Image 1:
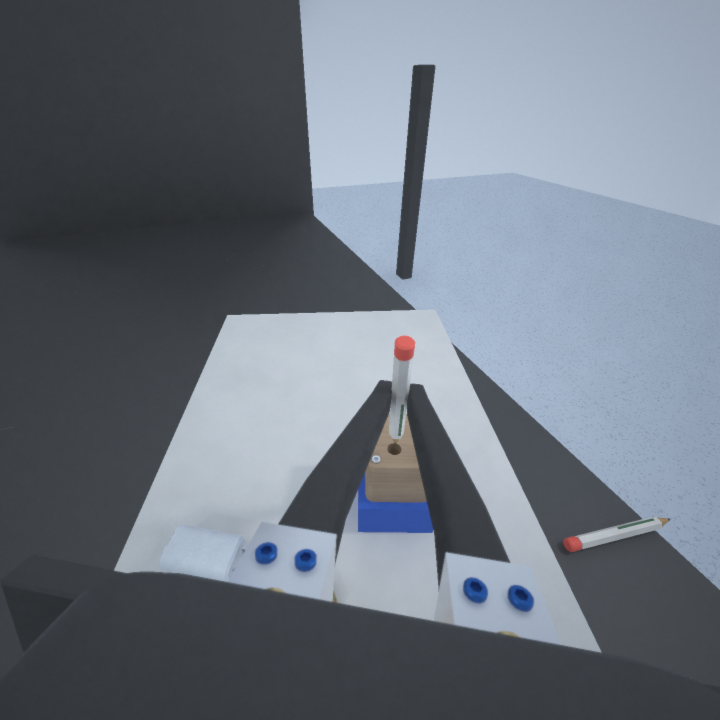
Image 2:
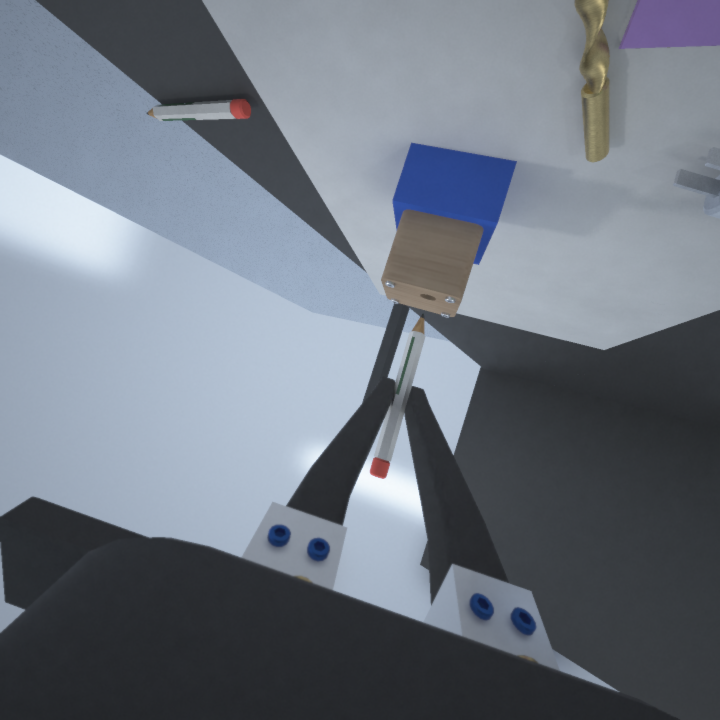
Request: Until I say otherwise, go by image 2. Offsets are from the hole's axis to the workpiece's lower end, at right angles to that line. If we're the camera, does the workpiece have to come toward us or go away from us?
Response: away from us
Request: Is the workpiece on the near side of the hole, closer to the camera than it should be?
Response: Yes
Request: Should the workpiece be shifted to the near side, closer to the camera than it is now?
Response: No
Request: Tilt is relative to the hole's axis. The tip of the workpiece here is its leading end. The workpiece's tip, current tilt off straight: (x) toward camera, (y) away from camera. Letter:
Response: y
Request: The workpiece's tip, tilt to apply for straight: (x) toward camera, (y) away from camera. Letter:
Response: x
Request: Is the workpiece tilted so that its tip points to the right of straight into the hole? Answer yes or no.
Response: no
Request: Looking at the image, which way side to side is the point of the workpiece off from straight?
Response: Left
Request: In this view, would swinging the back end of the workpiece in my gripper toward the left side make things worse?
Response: No
